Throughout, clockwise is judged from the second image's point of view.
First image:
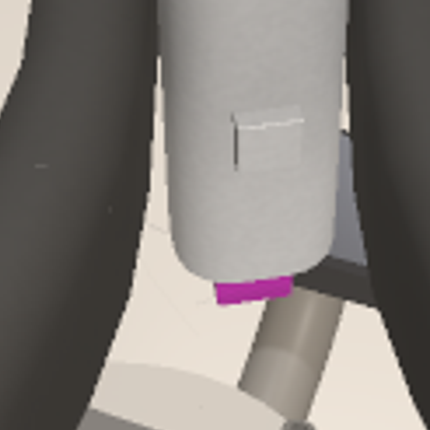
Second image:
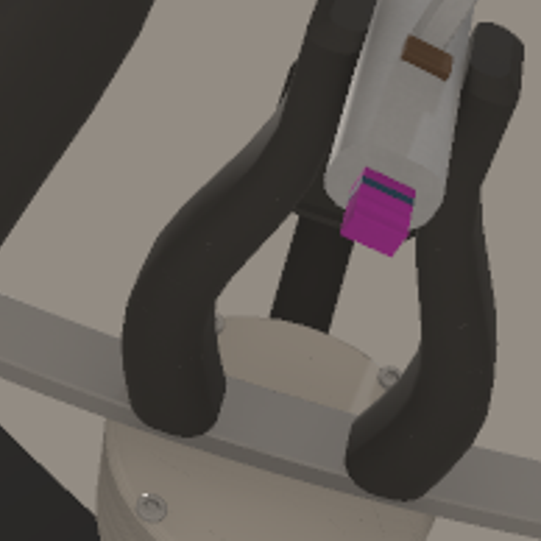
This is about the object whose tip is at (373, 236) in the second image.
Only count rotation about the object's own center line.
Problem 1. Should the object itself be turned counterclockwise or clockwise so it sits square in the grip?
Counterclockwise
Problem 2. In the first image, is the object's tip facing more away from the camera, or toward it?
Away
